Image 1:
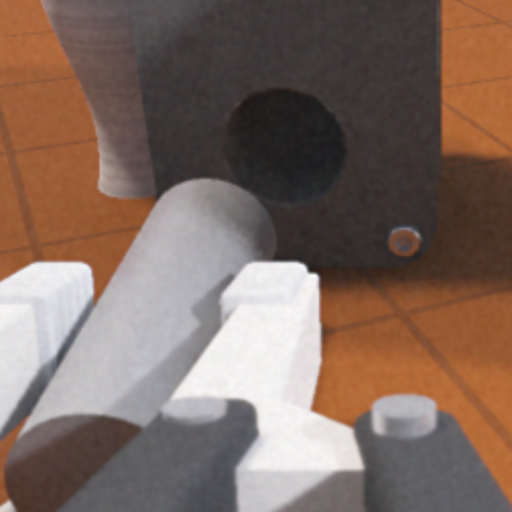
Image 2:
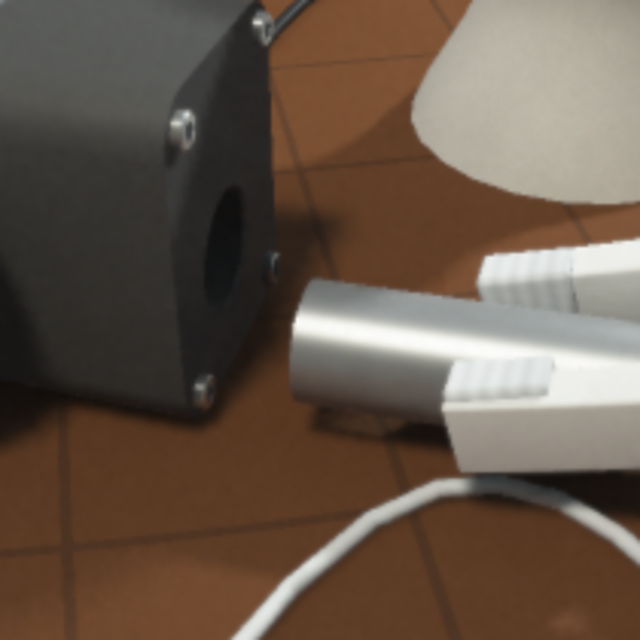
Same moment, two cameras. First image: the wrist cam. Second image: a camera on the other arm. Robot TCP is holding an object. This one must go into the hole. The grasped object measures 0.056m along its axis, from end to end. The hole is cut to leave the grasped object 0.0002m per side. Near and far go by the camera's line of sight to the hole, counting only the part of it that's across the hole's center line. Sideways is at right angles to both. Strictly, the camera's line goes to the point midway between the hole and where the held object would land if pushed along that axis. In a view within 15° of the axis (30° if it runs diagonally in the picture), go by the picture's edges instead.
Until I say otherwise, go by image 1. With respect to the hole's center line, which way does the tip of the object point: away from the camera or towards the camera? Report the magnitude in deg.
0.0°
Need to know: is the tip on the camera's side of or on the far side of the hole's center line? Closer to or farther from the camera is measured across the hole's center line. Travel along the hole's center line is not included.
far side
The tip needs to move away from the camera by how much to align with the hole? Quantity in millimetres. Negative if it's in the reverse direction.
-11.1
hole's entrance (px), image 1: (283, 148)
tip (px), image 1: (212, 237)
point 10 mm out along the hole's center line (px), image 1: (274, 173)
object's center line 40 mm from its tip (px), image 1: (142, 394)
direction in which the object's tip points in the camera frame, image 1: [0.00, -0.48, 0.88]
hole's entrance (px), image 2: (226, 249)
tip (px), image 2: (307, 340)
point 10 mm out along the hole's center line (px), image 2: (288, 258)
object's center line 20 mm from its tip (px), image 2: (438, 360)
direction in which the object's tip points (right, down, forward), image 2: [-0.97, -0.11, 0.20]
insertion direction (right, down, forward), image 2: [-0.97, -0.11, 0.20]
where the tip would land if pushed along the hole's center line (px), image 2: (210, 324)
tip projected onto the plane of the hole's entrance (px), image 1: (231, 195)
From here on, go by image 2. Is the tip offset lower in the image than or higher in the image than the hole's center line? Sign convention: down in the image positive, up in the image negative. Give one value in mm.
11.8
